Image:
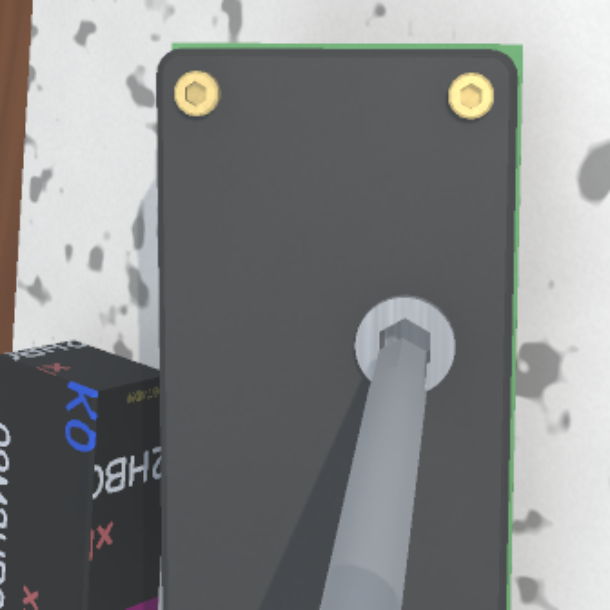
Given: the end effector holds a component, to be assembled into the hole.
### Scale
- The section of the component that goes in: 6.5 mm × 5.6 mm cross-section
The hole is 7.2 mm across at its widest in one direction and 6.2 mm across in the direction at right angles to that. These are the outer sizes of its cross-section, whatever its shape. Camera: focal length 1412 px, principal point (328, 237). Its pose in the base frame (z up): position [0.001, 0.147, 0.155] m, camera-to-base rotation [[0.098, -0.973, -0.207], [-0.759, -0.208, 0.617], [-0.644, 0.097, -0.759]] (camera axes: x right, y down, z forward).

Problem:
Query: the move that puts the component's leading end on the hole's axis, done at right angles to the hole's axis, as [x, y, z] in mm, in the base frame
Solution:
[0.9, 0.2, 0.0]
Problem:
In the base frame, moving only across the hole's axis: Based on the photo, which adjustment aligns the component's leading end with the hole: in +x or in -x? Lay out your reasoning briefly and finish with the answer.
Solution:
Move right ≈ -0.1 mm, along [0.11, -0.83, -0.55]
Move down in the image ≈ -0.9 mm, along [-0.99, -0.13, 0.00]
x: -0.1 × 0.11 + -0.9 × -0.99 = 0.9 mm
Answer: +x
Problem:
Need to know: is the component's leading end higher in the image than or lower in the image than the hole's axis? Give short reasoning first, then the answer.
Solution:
Tip at (402, 362), hole at (404, 346)
Gap along the axis ≈ 4.6 mm
Pushed straight in, it lands at (405, 354)
Its miss has a component of 7.4 px down in the image
Scale that way ≈ 8.04 px/mm
Offset = 7.4 / 8.04 = 0.9 mm
Answer: Lower
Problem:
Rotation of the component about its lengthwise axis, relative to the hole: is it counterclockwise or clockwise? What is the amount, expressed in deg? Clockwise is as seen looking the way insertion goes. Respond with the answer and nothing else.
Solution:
0 deg
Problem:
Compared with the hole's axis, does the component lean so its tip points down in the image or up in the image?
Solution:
Up
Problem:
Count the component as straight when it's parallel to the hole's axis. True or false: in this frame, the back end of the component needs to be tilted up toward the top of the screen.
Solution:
True
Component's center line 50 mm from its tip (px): (367, 571)
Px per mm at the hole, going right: 8.2
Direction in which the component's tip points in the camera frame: [0.11, -0.27, 0.96]
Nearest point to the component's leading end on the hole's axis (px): (402, 354)
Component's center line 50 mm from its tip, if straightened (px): (362, 491)
